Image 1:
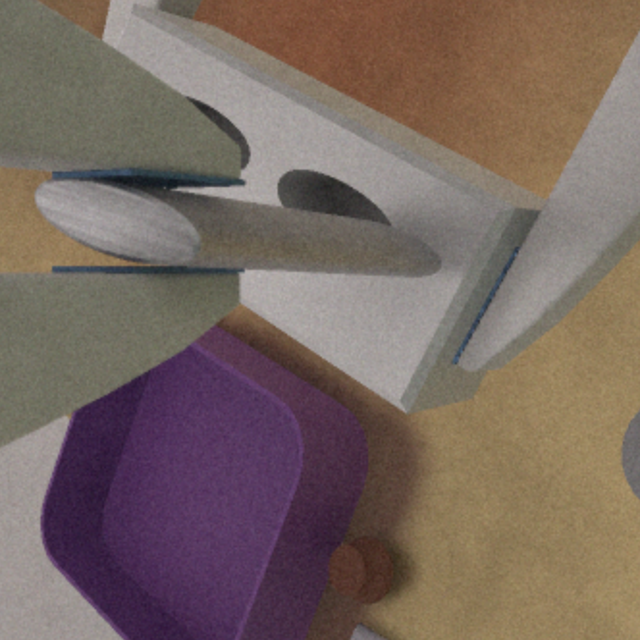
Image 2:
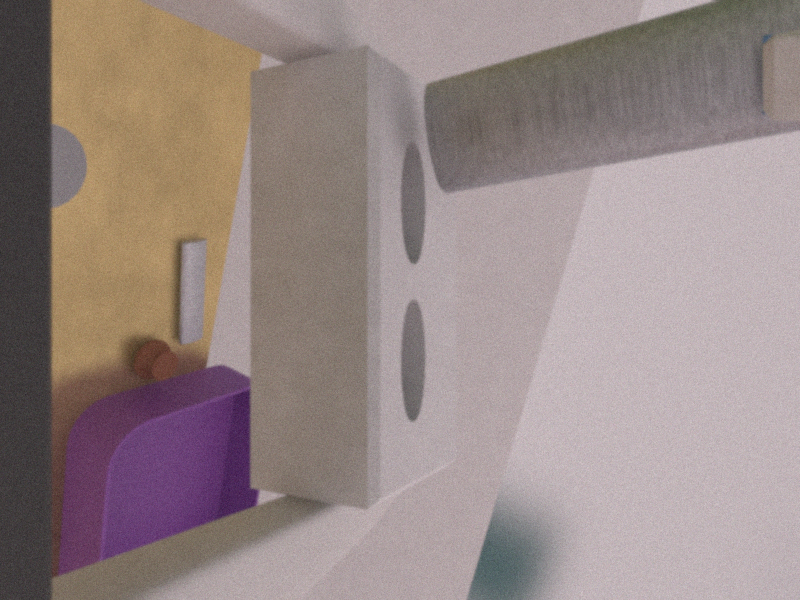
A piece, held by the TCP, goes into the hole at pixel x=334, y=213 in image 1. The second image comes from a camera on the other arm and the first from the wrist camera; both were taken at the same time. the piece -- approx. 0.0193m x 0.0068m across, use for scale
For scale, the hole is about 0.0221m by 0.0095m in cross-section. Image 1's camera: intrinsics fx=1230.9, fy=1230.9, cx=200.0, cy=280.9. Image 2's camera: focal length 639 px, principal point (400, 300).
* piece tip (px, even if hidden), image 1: (380, 247)
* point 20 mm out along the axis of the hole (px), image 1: (265, 208)
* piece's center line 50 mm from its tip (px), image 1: (213, 230)
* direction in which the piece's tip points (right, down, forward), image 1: [0.48, 0.01, 0.87]
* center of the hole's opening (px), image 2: (413, 203)
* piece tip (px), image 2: (435, 139)
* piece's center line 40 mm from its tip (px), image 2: (678, 83)
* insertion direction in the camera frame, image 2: [-0.88, 0.00, 0.48]
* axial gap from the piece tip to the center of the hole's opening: 4 mm
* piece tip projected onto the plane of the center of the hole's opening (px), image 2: (413, 142)
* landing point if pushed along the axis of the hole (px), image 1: (393, 247)
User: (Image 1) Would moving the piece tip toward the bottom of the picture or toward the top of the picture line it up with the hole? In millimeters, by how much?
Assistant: up, 5 mm
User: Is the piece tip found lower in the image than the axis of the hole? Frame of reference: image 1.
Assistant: yes
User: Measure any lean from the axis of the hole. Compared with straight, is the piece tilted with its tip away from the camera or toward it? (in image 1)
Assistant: It's tilted with its tip away from the camera.
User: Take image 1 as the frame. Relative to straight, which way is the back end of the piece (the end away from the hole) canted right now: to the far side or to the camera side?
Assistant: Camera side
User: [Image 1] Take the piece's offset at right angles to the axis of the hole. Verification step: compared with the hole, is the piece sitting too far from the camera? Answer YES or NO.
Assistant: NO
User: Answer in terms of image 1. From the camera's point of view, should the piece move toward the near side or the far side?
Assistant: Toward the far side.
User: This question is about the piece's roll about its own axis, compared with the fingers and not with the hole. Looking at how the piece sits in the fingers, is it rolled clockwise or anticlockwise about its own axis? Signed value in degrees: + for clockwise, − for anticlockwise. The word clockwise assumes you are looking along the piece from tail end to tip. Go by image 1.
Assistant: 16
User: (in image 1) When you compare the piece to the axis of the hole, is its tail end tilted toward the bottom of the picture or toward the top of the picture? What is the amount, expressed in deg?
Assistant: up, 2 deg
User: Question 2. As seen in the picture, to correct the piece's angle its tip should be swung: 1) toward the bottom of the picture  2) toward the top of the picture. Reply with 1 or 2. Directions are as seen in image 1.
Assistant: 2
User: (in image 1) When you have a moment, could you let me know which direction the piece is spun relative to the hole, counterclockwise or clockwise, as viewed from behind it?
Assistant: Counterclockwise
